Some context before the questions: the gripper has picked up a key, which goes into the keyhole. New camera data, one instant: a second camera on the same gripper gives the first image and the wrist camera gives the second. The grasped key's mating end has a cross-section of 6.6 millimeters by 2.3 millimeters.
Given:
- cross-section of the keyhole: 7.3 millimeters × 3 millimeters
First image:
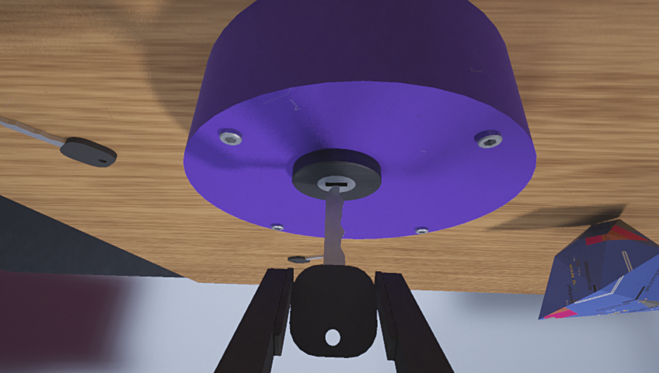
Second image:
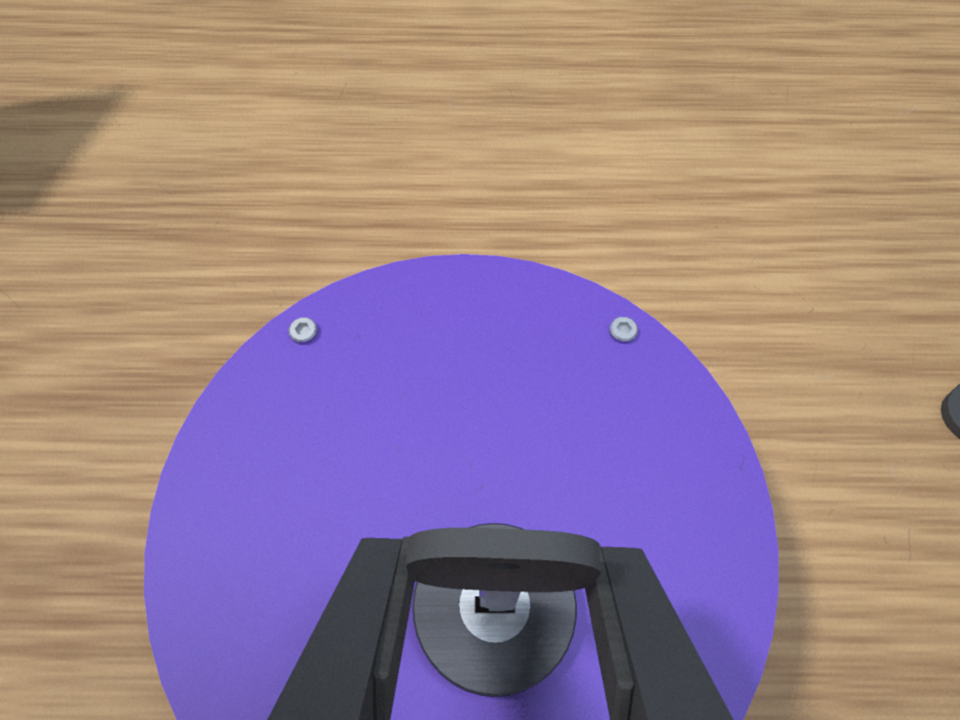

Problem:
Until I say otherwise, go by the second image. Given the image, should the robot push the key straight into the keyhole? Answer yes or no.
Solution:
No. Roll the key 2° counterclockwise, as seen from its tail end. Then push it straight in.
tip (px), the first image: (336, 187)
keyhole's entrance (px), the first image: (336, 184)
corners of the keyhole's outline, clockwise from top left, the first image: (325, 182), (347, 182), (347, 186), (325, 186)
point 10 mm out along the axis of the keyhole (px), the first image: (335, 212)
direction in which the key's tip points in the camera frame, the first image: [0.04, -0.90, 0.43]
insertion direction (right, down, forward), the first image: [0.04, -0.90, 0.43]
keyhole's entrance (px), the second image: (494, 604)
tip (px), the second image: (494, 604)
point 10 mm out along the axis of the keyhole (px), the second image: (496, 596)
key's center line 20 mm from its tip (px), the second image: (498, 585)
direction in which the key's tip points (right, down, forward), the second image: [-0.01, 0.45, 0.89]
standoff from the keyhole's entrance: 1 mm
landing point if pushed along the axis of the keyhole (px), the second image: (494, 604)
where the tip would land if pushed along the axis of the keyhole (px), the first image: (336, 184)
